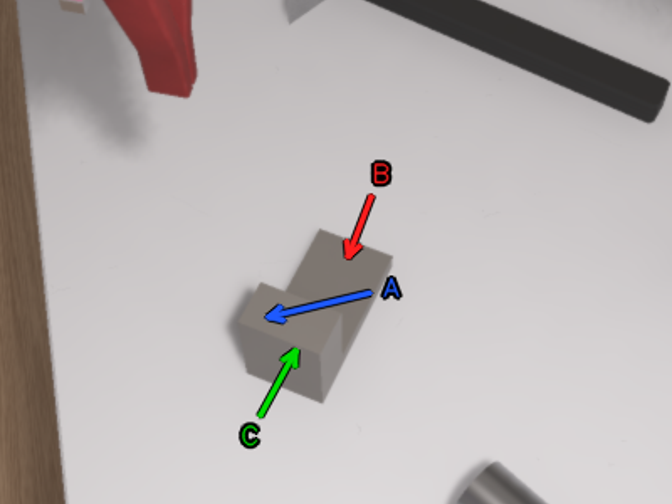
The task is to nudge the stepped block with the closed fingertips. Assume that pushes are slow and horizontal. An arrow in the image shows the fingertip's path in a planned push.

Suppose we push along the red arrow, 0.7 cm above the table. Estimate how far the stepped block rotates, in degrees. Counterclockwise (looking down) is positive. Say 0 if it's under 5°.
0
